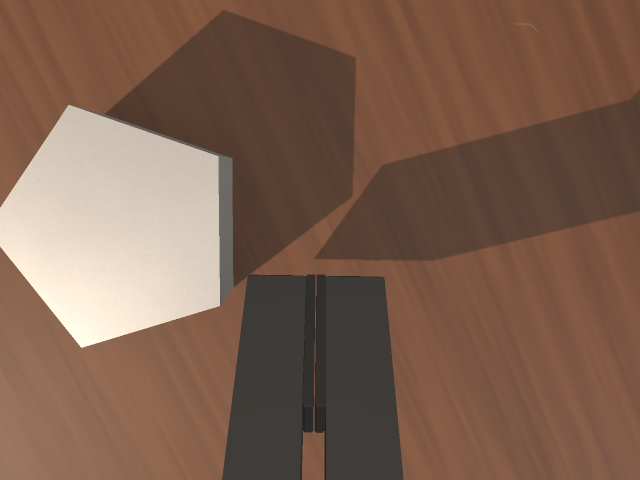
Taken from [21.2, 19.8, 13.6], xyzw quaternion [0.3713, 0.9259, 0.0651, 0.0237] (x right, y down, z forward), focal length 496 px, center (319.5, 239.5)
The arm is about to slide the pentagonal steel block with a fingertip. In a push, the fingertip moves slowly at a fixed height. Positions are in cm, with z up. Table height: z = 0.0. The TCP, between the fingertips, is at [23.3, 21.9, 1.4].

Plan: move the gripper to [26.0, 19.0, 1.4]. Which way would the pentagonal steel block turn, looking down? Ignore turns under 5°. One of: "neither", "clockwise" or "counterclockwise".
clockwise

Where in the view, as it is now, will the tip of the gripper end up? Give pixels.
[160, 281]
